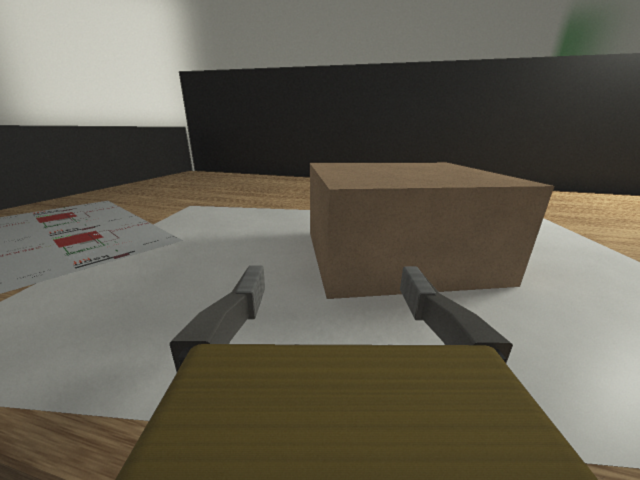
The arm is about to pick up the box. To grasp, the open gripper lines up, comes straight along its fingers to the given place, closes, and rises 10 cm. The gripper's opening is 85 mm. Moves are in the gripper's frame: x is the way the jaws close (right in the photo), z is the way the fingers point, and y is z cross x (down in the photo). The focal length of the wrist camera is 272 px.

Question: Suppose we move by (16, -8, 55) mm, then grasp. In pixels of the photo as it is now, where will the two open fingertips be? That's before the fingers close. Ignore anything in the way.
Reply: (297, 233) and (403, 234)

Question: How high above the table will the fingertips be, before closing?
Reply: 55 mm

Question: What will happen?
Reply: A finger hits the box on the way in.
